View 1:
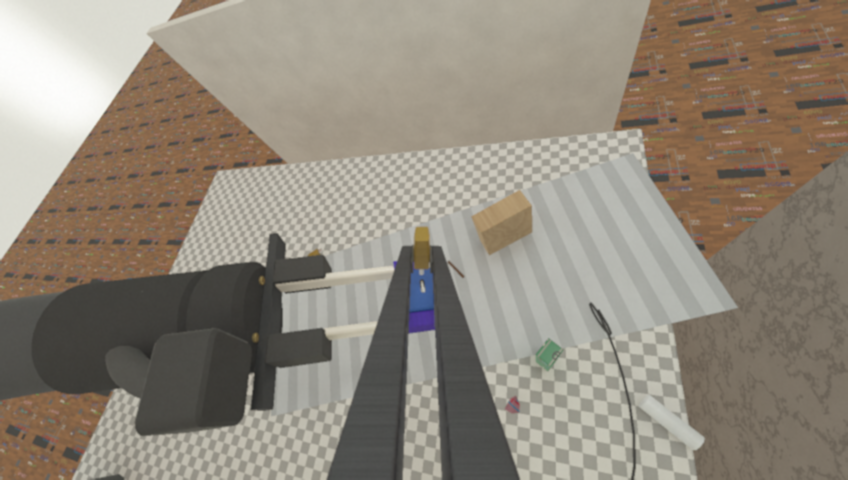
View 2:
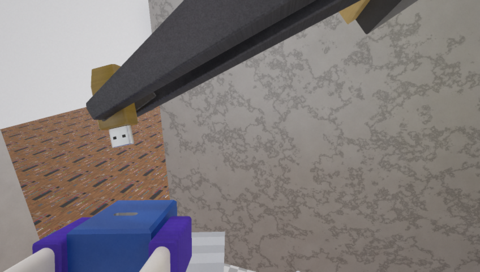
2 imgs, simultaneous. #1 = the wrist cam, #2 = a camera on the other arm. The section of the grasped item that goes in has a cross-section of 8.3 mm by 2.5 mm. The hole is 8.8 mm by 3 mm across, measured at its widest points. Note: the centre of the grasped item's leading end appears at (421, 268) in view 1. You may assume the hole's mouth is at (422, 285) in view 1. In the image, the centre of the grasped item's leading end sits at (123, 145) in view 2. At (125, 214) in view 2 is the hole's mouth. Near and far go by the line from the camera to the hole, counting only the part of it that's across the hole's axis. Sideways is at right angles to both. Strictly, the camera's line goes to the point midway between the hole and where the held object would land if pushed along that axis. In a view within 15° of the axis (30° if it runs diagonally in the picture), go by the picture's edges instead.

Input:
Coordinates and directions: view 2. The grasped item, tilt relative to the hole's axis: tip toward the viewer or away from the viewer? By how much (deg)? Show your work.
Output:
If it were straight, the grasped item would be seen about 85° from end-on
It's seen about 93° from end-on
Its tail end leans 93 - 85 = 8° away from the viewer, so its tip points toward the viewer
Answer: 8° toward

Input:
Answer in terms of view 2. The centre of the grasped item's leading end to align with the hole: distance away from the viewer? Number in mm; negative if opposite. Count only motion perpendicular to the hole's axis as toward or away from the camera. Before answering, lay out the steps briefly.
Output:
View 2: tip at (123, 145), hole at (125, 214)
View 1: tip at (421, 268), hole at (422, 285)
Let g be the gap along the axis, d the offset away from view 2's camera, and s the offset to the right in view 2
s ≈ -0.1 mm
In view 2 it looks 23.9 mm out along the axis: 0.95 g + 0.32 d = 23.9
In view 1 it looks -0.2 mm across the axis (right is positive): 0.84 d + 0.54 s = -0.2
Solving: g = 25.2 mm, d = -0.2 mm
Answer: 0.2

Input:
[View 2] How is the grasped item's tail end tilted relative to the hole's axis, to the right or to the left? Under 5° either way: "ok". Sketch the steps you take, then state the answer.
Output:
Tip at (123, 145)
20 mm back along its center line: (112, 91)
If it were straight, that would be at (121, 90)
The difference has a component of 9.4 px to the left
At about 3.11 px/mm, that's 9.4 / 3.11 = 3.0 mm
Its tail end leans asin(3.0 / 20) = 9° that way, so its tip points to the right
Answer: Left
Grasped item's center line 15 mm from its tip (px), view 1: (421, 251)
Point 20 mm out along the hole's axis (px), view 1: (422, 272)
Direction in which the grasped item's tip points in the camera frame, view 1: [-0.01, 0.65, 0.76]
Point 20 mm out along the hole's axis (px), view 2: (124, 160)
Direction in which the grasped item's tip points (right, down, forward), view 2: [0.20, 0.98, 0.00]
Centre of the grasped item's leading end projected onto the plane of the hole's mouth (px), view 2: (125, 214)
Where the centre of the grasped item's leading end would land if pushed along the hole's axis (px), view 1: (422, 285)

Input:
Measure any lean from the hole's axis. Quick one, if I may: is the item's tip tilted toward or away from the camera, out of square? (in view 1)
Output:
Toward

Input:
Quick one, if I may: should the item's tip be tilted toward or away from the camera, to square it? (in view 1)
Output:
Away
